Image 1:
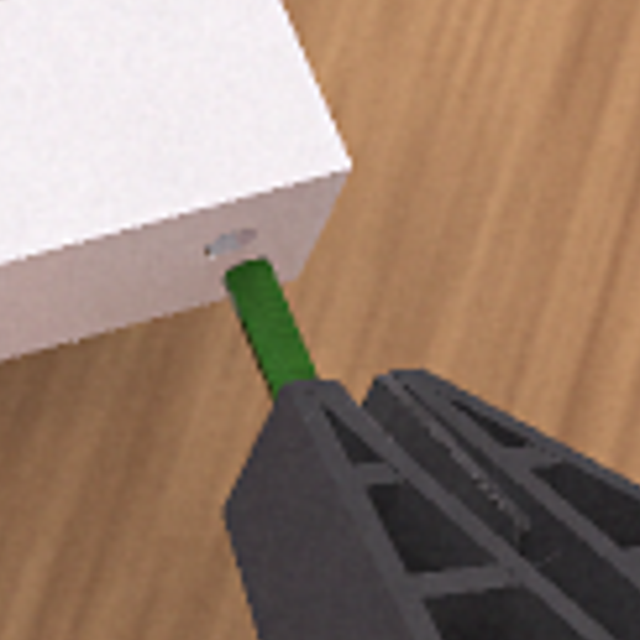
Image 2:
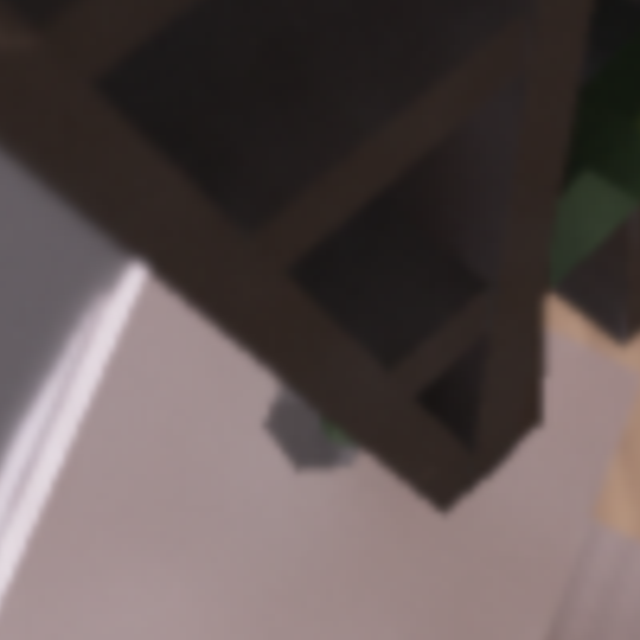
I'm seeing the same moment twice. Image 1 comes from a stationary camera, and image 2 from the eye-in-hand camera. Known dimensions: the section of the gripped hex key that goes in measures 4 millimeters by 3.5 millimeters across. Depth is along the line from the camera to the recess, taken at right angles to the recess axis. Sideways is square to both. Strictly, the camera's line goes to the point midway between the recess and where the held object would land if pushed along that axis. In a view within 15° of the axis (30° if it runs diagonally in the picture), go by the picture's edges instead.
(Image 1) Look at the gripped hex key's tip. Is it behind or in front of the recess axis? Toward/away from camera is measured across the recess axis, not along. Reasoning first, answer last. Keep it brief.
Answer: Image 1: tip at [244, 268], recess at [230, 242]
Image 2: tip at [359, 407], recess at [317, 421]
Let g be the gap along the axis, d the offset away from image 1's camera, and s the offset to the right in image 1
s ≈ 0.2 mm
In image 1 it looks 2.2 mm out along the axis: 0.94 g + 0.33 d = 2.2
In image 2 it looks 0.8 mm across the axis (right is positive): 0.77 d - 0.63 s = 0.8
Solving: g = 1.9 mm, d = 1.2 mm
=> behind
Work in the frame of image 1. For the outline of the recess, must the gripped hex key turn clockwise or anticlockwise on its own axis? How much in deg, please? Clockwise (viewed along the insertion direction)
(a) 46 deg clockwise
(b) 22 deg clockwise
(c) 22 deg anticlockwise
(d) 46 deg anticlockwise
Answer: c
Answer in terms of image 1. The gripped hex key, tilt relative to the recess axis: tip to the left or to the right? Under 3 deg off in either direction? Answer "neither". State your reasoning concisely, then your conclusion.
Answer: Tip at [244, 268]
10 mm back along its center line: [293, 385]
If it were straight, that would be at [293, 385]
The difference has a component of 0.3 px to the left
At about 13.75 px/mm, that's 0.3 / 13.75 = 0.0 mm
Its tail end leans asin(0.0 / 10) = 0° that way
=> neither
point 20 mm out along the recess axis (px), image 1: [329, 477]
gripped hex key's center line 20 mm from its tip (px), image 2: [509, 253]
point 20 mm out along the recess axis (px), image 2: [462, 273]
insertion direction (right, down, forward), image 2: [-0.28, 0.21, 0.94]
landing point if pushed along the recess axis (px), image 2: [346, 419]
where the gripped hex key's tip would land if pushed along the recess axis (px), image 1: [235, 246]
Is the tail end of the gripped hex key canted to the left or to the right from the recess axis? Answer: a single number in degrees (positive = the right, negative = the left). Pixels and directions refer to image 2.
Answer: -1
